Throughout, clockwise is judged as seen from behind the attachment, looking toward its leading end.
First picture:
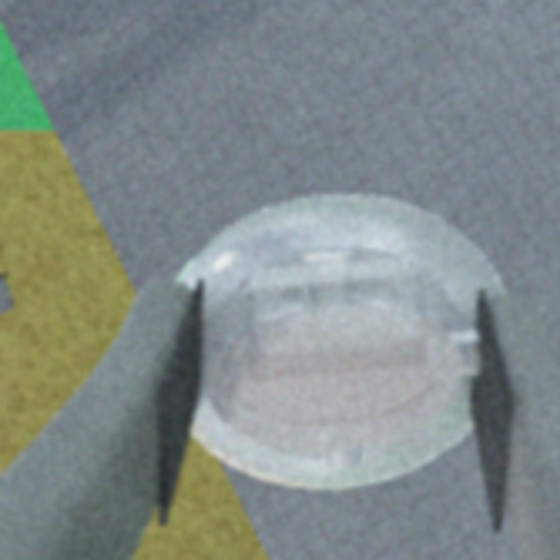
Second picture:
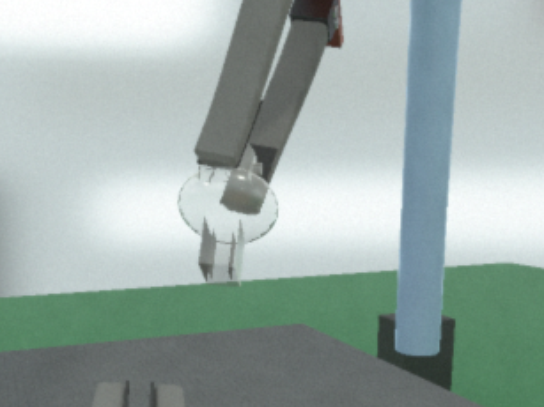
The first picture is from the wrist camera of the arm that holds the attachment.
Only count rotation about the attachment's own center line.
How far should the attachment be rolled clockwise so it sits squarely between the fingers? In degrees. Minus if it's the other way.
7.4

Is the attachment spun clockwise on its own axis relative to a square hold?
no
